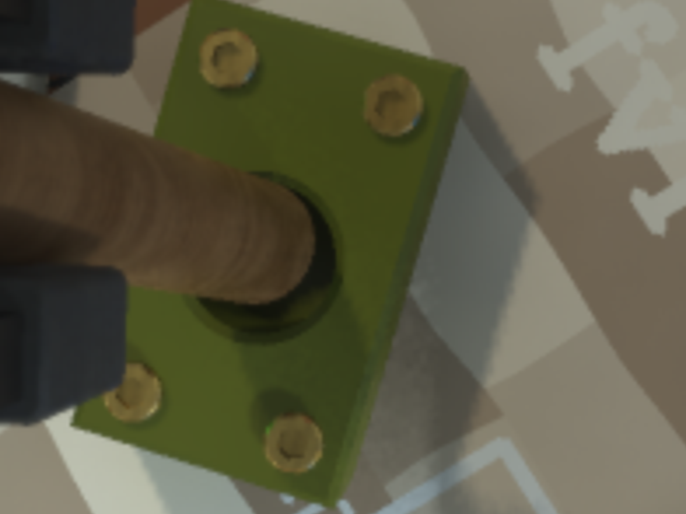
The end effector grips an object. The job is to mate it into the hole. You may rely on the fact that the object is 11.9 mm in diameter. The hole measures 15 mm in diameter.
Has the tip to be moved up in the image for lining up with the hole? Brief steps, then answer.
Tip at [254, 241], hole at [258, 258]
Gap along the axis ≈ 2.6 mm
Pushed straight in, it lands at [258, 240]
Its miss has a component of 17.3 px up in the image
Scale that way ≈ 10.24 px/mm
Offset = 17.3 / 10.24 = 1.7 mm
Final answer: no

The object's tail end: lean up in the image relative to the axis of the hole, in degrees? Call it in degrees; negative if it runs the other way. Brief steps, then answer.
Tip at [254, 241]
50 mm back along its center line: [46, 186]
If it were straight, that would be at [147, 264]
The difference has a component of 76.8 px up in the image
At about 14.36 px/mm, that's 76.8 / 14.36 = 5.3 mm
Its tail end leans asin(5.3 / 50) = 6° that way, so its tip points down in the image
Final answer: 6
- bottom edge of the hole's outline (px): [258, 334]
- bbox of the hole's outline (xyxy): [183, 181, 334, 334]
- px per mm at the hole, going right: 10.1
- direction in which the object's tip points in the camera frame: [0.28, 0.09, 0.95]
